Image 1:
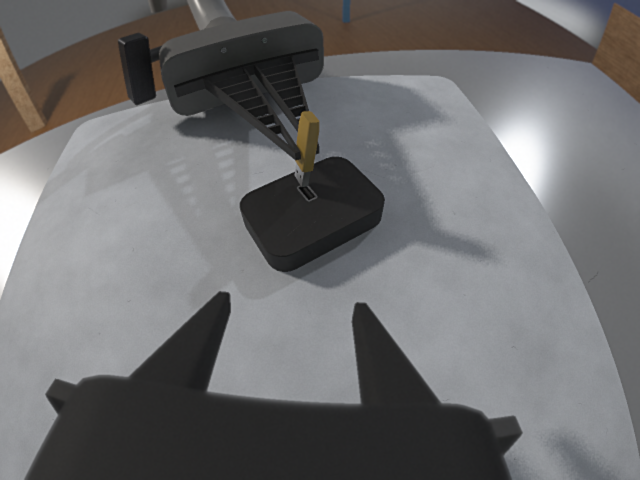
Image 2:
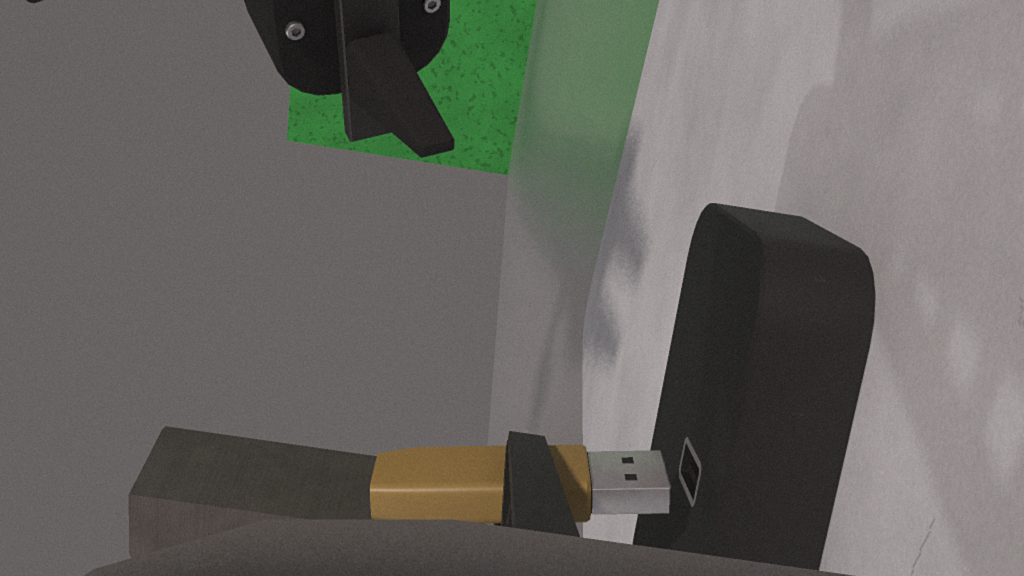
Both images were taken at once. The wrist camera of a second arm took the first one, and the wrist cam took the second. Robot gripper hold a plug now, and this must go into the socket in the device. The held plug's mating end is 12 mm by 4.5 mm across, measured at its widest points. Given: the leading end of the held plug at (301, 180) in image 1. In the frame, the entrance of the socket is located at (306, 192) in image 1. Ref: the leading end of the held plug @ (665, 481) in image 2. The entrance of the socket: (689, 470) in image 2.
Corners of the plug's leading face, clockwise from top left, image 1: (294, 175), (301, 173), (308, 186), (301, 187)
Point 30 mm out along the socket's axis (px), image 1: (304, 154)
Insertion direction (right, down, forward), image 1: [0.03, 0.57, 0.82]
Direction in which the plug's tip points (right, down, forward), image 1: [-0.13, 0.62, 0.77]
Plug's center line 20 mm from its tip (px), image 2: (536, 482)
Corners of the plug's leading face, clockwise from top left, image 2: (661, 449), (671, 487), (670, 514), (660, 474)
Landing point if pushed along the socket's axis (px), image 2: (696, 485)
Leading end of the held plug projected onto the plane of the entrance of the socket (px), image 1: (301, 186)

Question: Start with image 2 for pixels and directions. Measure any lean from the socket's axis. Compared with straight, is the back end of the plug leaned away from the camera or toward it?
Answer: Away from the camera

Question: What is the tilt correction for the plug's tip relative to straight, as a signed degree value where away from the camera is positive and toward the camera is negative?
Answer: +5°

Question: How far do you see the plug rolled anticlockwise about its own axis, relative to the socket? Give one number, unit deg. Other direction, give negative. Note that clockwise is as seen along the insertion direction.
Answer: -8

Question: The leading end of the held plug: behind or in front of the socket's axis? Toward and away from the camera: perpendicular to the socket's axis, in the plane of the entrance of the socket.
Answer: In front

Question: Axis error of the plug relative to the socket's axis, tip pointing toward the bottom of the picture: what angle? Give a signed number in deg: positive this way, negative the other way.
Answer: -9

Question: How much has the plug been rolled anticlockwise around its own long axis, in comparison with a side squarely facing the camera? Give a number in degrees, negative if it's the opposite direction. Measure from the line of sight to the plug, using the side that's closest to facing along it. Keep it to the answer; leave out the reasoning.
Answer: -30

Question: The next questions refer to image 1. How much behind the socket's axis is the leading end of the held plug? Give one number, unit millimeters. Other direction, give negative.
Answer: 5.5

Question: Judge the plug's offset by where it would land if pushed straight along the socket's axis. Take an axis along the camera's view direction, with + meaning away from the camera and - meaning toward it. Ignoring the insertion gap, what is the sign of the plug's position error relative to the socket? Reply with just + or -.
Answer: +
